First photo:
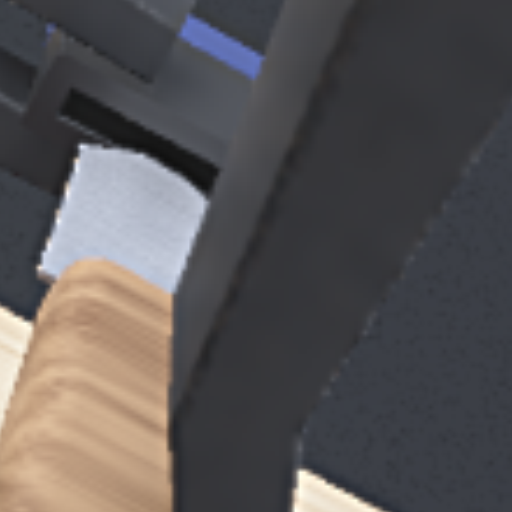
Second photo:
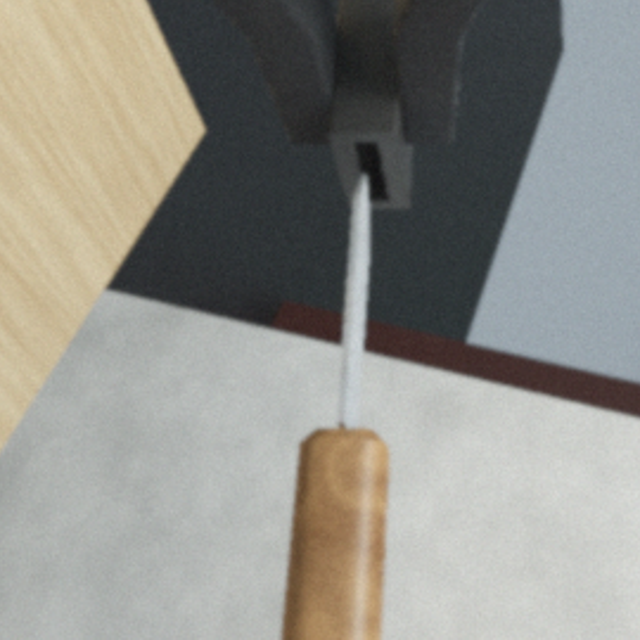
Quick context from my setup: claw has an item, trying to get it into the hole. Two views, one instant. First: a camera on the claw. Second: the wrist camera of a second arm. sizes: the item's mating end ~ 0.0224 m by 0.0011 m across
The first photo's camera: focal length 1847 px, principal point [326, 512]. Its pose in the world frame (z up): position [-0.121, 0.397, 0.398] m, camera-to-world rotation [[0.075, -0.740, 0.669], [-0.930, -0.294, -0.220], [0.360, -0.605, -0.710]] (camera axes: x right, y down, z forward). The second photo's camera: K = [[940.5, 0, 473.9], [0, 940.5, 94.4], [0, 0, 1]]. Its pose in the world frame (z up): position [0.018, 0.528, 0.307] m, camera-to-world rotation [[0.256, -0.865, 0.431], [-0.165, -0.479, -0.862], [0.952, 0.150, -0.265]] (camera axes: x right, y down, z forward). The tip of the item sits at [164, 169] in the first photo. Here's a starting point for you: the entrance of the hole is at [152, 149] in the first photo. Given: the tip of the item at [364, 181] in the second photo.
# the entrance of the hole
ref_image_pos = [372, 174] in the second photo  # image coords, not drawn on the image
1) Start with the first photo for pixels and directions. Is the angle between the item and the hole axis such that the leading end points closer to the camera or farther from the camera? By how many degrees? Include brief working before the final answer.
Leading end at [164, 169]
50 mm back along its center line: [122, 345]
If it were straight, that would be at [140, 353]
The difference has a component of 5.2 px closer to the camera
At about 8.02 px/mm, that's 5.2 / 8.02 = 0.6 mm
Its back end leans asin(0.6 / 50) = 1° that way, so its leading end points farther from the camera
Answer: Farther, 1°
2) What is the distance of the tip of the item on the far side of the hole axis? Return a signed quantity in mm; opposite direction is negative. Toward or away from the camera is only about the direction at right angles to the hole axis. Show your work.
The first photo: leading end at [164, 169], hole at [152, 149]
The second photo: leading end at [364, 181], hole at [372, 174]
Let g be the gap along the axis, d the offset away from the first photo's camera, and s the offset to the right in the first photo
s ≈ 2.0 mm
In the first photo it looks 2.4 mm out along the axis: 0.39 g + 0.92 d - 0.01 s = 2.4
In the second photo it looks 1.5 mm out along the axis: 0.91 g + 0.19 d + 0.36 s = 1.5
Solving: g = 0.3 mm, d = 2.5 mm
Answer: 2.5
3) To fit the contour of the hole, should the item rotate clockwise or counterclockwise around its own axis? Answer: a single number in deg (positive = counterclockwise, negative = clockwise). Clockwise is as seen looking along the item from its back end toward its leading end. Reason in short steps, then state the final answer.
Across its leading end, its midline runs from [141, 155] to [187, 183]
Matched to the hole, that would run from [140, 156] to [188, 182]
So it's rolled about 2° clockwise
Answer: 2
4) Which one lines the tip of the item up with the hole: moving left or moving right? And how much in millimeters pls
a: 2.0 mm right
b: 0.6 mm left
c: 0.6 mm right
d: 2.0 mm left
d
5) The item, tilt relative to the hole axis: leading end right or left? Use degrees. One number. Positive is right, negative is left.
2
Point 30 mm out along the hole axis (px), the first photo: [137, 249]
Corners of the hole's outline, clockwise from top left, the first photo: [72, 89], [243, 182], [228, 206], [58, 114]
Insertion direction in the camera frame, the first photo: [-0.02, -0.56, 0.83]
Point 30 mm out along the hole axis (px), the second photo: [362, 341]
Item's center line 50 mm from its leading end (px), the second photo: [344, 474]
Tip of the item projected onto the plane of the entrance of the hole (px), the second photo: [365, 180]
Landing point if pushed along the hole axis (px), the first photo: [164, 168]
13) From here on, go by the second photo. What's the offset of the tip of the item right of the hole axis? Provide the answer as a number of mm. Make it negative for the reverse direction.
-1.2
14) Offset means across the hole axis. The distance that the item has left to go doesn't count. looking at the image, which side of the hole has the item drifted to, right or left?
left
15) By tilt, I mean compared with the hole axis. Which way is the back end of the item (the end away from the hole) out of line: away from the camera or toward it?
Toward it
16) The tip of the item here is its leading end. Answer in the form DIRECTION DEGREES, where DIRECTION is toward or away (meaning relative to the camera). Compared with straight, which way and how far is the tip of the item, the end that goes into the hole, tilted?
away 2
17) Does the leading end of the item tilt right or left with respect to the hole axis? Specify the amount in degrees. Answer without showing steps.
0°
